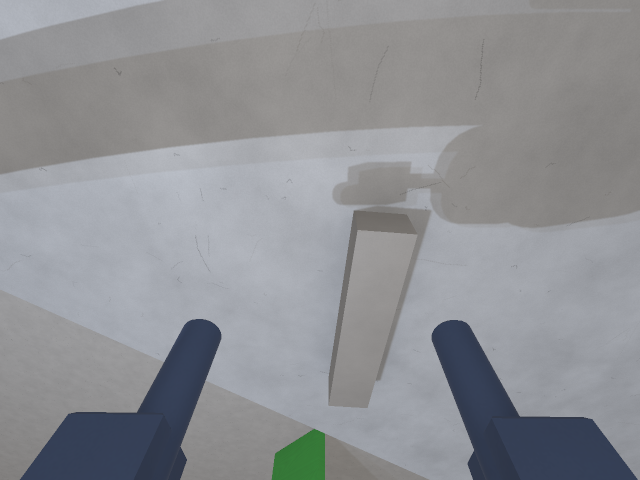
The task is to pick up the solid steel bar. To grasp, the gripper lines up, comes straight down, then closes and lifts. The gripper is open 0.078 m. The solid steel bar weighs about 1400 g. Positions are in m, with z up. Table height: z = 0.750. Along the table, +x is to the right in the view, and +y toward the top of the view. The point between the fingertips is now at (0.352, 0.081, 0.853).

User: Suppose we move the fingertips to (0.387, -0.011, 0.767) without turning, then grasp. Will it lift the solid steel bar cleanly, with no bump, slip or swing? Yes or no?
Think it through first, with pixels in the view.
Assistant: Open fingertips: (319, 328) and (418, 328)
Their height above the table: 0.017 m
Way in: clear.
The fingers overlap it by 0.010 m from their tips.
Width at the pads: 0.036 m
Once gripped, the pads press on it about 5° from head-on.
Weight: about 1400 g
Center of mass: (361, 324), 0.001 m horizontally from the middle of where it's gripped
The pads can hold that.
Answer: Yes

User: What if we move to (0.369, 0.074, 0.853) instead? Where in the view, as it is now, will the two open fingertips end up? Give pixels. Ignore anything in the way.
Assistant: (268, 343) and (471, 345)

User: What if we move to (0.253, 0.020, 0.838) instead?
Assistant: (66, 386) and (212, 388)

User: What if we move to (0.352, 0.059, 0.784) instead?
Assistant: (261, 269) and (389, 269)

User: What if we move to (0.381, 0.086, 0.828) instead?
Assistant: (302, 279) and (482, 279)

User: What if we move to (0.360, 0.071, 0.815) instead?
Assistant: (265, 287) and (420, 287)

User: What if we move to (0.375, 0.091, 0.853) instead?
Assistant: (283, 312) and (503, 313)

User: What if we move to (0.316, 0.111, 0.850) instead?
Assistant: (102, 260) and (335, 260)

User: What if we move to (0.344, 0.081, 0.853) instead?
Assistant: (203, 330) and (411, 331)
